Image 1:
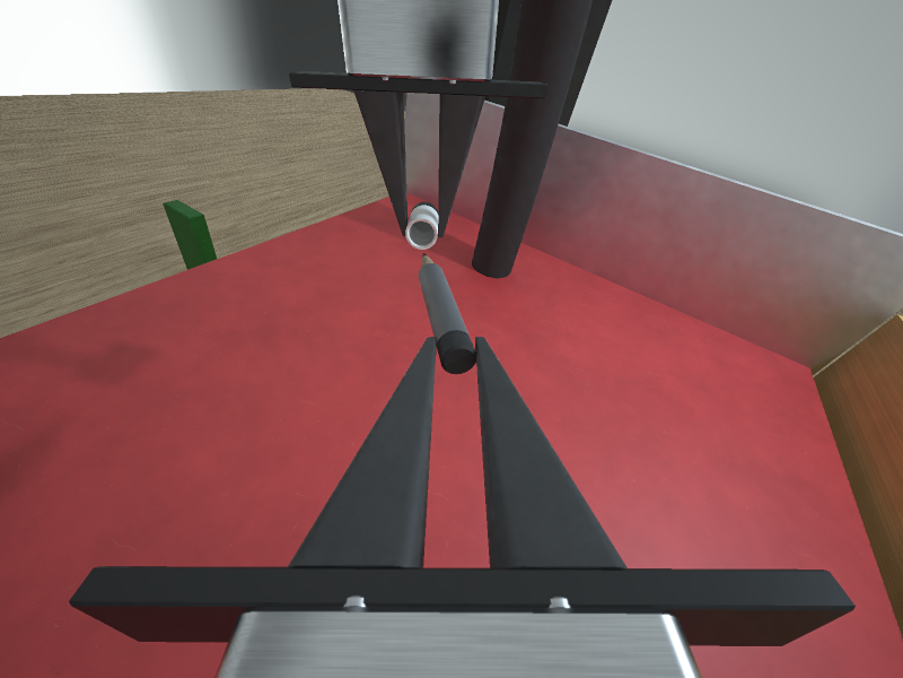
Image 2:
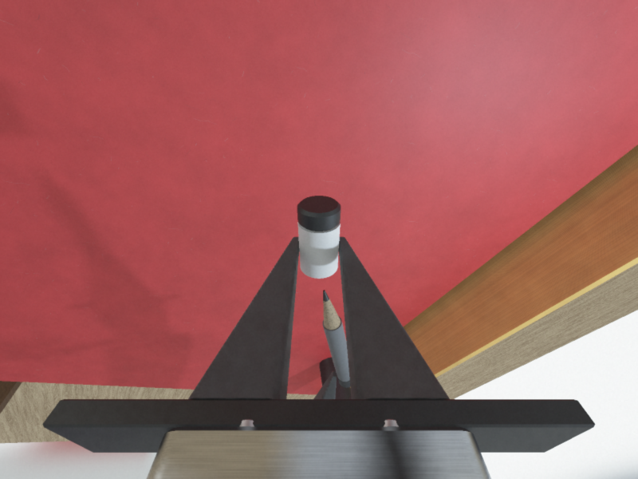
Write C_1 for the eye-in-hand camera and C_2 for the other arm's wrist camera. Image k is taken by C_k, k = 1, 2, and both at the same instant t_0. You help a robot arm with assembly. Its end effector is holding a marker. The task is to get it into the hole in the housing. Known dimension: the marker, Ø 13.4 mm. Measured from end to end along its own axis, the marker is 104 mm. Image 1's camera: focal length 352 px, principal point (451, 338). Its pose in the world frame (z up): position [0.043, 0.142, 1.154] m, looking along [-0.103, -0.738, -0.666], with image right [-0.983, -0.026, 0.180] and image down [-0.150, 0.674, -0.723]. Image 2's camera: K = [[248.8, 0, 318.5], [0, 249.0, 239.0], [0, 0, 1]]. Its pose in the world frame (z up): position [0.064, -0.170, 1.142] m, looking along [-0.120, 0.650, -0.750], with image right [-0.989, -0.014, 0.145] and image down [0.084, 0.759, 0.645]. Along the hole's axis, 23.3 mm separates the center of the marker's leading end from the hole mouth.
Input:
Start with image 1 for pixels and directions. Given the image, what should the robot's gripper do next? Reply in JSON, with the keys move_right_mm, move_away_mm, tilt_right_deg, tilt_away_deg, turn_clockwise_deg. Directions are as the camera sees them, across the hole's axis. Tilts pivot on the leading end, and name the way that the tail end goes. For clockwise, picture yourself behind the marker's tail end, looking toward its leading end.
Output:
{"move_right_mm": -3.7, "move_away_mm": -2.6, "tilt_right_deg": -10, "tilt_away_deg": 4, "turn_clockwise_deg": 0}
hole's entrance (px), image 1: (421, 234)
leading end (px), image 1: (423, 254)
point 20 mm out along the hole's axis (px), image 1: (419, 246)
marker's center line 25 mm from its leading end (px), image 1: (429, 271)
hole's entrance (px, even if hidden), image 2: (318, 265)
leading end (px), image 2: (324, 290)
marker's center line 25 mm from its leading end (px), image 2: (330, 317)
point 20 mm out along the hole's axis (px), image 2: (318, 290)
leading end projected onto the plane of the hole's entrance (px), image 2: (324, 261)
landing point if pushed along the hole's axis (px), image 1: (426, 239)
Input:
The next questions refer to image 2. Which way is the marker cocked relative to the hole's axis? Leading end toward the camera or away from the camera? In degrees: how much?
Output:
2.1° away
